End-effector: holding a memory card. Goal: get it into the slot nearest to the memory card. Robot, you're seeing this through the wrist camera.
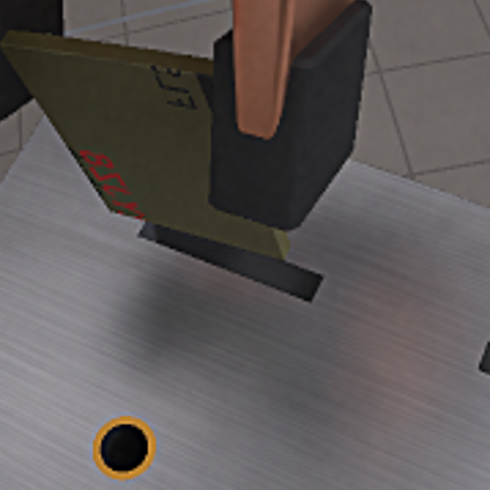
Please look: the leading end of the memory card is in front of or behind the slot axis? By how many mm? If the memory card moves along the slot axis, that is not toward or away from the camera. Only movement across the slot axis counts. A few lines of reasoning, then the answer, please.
Lower end at (196, 227), slot at (227, 255)
Gap along the axis ≈ 11.2 mm
Pushed straight in, it lands at (212, 268)
Its miss has a component of 7.9 px toward the viewer
Scale that way ≈ 6.69 px/mm
Offset = 7.9 / 6.69 = 1.2 mm
=> in front, 1.2 mm

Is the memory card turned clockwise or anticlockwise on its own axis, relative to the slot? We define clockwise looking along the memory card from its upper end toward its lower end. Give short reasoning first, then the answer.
Across its lower end, its midline runs from (193, 235) to (200, 220)
Matched to the slot, that would run from (192, 235) to (200, 220)
So it's rolled about 2° anticlockwise
=> anticlockwise

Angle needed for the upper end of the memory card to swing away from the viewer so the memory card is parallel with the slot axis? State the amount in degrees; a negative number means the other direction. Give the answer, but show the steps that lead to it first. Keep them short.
Lower end at (196, 227)
30 mm back along its center line: (110, 63)
If it were straight, that would be at (133, 70)
The difference has a component of 16.0 px away from the viewer
At about 7.92 px/mm, that's 16.0 / 7.92 = 2.0 mm
Its upper end leans asin(2.0 / 30) = 4° that way, so its lower end points toward the viewer
=> -4

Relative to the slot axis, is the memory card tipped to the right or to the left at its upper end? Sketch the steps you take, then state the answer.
Lower end at (196, 227)
30 mm back along its center line: (110, 63)
If it were straight, that would be at (133, 70)
The difference has a component of 20.1 px to the left
At about 10.9 px/mm, that's 20.1 / 10.9 = 1.8 mm
Its upper end leans asin(1.8 / 30) = 3° that way, so its lower end points to the right
=> left

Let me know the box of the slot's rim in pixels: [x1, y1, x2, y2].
[137, 211, 324, 303]

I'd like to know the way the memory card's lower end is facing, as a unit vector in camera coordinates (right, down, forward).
[0.33, 0.42, 0.84]

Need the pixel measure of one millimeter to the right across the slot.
7.6

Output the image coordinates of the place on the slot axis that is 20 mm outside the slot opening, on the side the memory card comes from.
(199, 174)
